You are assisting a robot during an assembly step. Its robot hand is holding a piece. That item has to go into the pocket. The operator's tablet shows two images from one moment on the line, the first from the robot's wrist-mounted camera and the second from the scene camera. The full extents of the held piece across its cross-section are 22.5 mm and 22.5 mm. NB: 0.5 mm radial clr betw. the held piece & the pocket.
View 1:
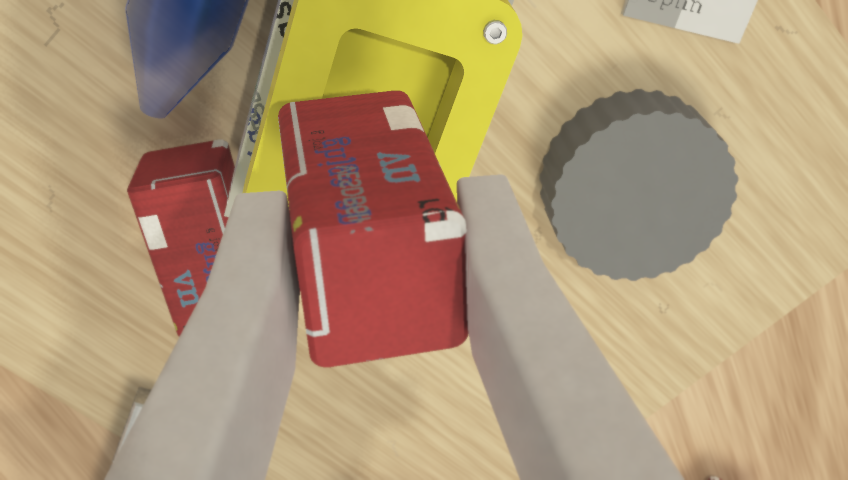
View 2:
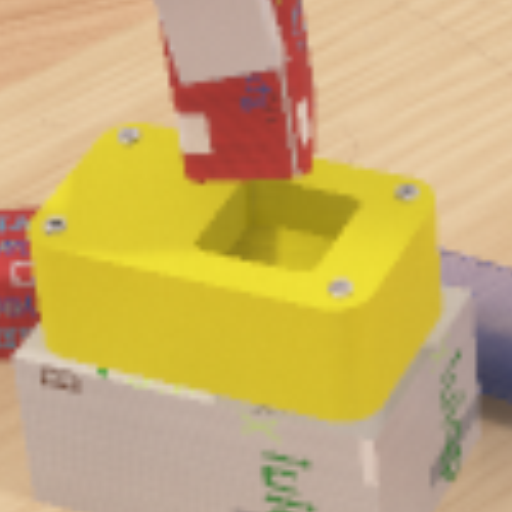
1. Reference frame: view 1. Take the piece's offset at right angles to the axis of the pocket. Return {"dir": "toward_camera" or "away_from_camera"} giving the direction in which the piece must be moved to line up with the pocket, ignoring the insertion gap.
{"dir": "toward_camera"}

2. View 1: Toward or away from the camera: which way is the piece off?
Away from the camera

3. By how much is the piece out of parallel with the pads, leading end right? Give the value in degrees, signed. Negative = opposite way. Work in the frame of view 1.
-7

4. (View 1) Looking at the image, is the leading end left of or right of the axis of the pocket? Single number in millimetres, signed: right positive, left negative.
-8

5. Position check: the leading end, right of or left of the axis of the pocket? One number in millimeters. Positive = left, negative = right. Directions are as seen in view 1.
8

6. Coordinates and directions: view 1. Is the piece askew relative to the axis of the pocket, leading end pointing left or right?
left

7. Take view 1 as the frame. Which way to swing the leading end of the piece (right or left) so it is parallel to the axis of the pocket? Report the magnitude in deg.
6° right

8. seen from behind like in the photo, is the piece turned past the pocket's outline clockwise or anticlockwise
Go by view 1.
anticlockwise

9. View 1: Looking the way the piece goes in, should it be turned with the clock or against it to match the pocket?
With it

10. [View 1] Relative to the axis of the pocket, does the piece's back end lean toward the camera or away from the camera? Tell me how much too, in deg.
2° away
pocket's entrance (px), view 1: (387, 102)
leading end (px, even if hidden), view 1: (349, 154)
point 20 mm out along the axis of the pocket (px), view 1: (393, 146)
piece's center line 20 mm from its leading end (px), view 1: (363, 209)
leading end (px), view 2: (251, 141)
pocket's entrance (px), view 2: (278, 223)
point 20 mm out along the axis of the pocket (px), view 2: (269, 131)
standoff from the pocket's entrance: 13 mm
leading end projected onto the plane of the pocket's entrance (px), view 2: (257, 198)
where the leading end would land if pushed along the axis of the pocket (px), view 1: (348, 126)
